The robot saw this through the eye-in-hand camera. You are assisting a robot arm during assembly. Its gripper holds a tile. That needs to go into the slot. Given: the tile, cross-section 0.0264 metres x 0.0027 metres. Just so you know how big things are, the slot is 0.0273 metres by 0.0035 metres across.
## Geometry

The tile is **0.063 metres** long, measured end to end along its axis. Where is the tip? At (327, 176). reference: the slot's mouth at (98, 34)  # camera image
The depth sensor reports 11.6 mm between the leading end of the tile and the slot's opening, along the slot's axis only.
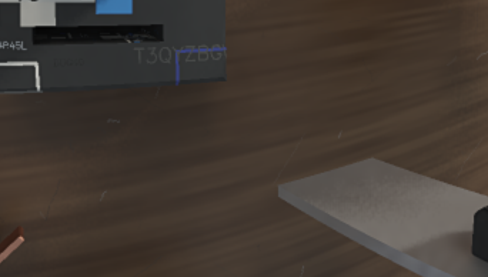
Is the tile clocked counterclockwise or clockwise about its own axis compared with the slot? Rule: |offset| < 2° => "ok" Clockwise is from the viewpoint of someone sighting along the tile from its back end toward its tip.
ok
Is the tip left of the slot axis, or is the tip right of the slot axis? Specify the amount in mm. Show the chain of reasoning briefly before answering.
Tip at (327, 176), slot at (98, 34)
Gap along the axis ≈ 11.6 mm
Pushed straight in, it lands at (302, 161)
Its miss has a component of 199.9 px right
Scale that way ≈ 4.36 px/mm
Offset = 199.9 / 4.36 = 45.8 mm
Final answer: right, 45.8 mm
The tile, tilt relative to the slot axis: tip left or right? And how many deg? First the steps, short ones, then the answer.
Tip at (327, 176)
30 mm back along its center line: (429, 220)
If it were straight, that would be at (418, 224)
The difference has a component of 11.8 px right
At about 4.4 px/mm, that's 11.8 / 4.4 = 2.7 mm
Its back end leans asin(2.7 / 30) = 5° that way, so its tip points left
Final answer: left, 5°
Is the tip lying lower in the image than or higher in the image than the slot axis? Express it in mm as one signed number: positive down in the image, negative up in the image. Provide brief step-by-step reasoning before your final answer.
Tip at (327, 176), slot at (98, 34)
Gap along the axis ≈ 11.6 mm
Pushed straight in, it lands at (302, 161)
Its miss has a component of 147.2 px down in the image
Scale that way ≈ 4.49 px/mm
Offset = 147.2 / 4.49 = 32.8 mm
Final answer: 32.8
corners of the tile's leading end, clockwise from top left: (277, 184), (371, 157), (371, 167), (278, 196)
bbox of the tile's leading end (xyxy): [277, 157, 371, 196]
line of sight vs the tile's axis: 42°
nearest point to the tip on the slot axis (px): (105, 40)
